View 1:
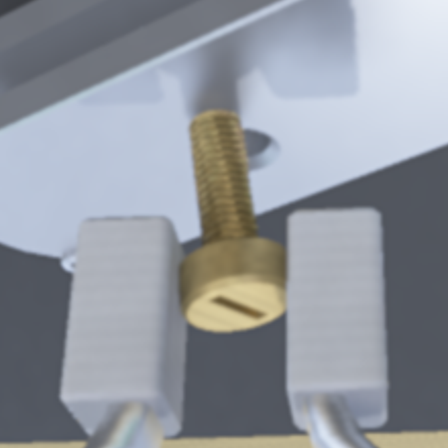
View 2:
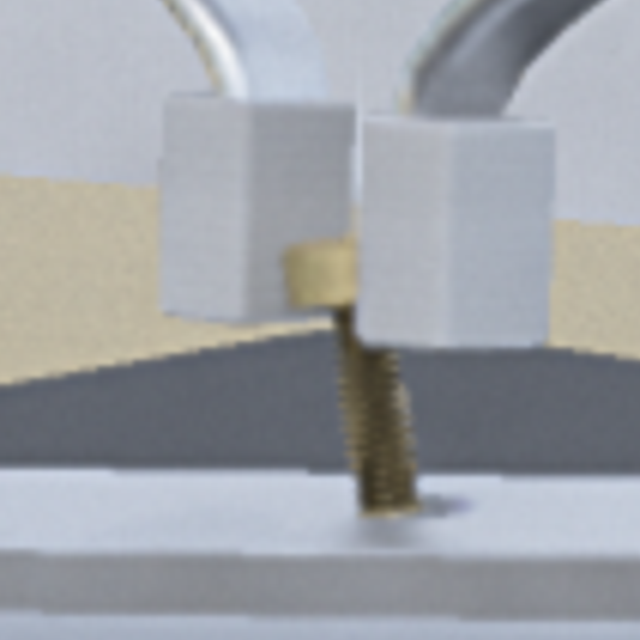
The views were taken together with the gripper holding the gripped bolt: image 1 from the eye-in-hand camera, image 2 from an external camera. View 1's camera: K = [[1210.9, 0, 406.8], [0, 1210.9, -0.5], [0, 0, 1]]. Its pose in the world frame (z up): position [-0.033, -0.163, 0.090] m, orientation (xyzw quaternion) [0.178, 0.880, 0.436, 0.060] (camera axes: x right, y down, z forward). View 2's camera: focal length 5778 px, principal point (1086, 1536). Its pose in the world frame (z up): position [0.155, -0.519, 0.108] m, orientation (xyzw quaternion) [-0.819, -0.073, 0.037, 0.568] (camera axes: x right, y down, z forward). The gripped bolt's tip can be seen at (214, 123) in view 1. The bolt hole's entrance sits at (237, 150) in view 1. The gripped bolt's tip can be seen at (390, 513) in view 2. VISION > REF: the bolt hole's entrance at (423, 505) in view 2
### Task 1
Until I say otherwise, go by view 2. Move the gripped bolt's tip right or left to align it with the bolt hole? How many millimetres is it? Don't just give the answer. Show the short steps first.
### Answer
Tip at (390, 513), bolt hole at (423, 505)
Gap along the axis ≈ 0.6 mm
Pushed straight in, it lands at (390, 520)
Its miss has a component of 33.2 px left
Scale that way ≈ 12.25 px/mm
Offset = 33.2 / 12.25 = 2.7 mm
=> Right, 2.7 mm

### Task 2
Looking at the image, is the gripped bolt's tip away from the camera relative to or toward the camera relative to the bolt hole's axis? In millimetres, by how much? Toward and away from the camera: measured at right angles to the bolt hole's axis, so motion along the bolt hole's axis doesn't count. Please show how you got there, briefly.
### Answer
View 2: tip at (390, 513), bolt hole at (423, 505)
View 1: tip at (214, 123), bolt hole at (237, 150)
Let g be the gap along the axis, d the offset away from view 2's camera, and s the offset to the right in view 2
s ≈ -2.7 mm
In view 2 it looks -0.6 mm out along the axis: 0.98 g + 0.19 d = -0.6
In view 1 it looks -2.6 mm across the axis (right is positive): 0.7 d - 0.71 s = -2.6
Solving: g = 0.6 mm, d = -6.5 mm
=> Toward, 6.5 mm

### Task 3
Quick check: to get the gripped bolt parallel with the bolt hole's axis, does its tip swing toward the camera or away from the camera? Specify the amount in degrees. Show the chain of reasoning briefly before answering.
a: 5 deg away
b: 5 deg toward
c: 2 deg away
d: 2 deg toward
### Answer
If it were straight, the gripped bolt would be seen about 79° from end-on
It's seen about 84° from end-on
Its back end leans 84 - 79 = 5° away from the camera, so its tip points toward the camera
=> a

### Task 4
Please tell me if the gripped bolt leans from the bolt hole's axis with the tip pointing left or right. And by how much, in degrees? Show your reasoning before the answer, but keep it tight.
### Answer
Tip at (390, 513)
20 mm back along its center line: (353, 262)
If it were straight, that would be at (385, 263)
The difference has a component of 32.5 px left
At about 12.51 px/mm, that's 32.5 / 12.51 = 2.6 mm
Its back end leans asin(2.6 / 20) = 7° that way, so its tip points right
=> Right, 7 deg

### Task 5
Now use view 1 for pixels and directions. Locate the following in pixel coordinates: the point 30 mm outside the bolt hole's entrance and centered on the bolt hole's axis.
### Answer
(227, 411)

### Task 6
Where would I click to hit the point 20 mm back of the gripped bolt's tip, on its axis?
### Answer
(236, 289)

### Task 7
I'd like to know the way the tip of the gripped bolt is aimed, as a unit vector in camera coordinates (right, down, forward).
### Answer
[-0.21, -0.77, 0.61]

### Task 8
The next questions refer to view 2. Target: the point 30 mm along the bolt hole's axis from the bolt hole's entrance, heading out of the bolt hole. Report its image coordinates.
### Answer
(416, 132)

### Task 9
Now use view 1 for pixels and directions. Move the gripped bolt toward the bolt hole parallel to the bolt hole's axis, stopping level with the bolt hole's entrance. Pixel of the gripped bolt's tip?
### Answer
(215, 119)

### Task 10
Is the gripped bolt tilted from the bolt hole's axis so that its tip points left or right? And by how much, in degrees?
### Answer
Left, 9 deg
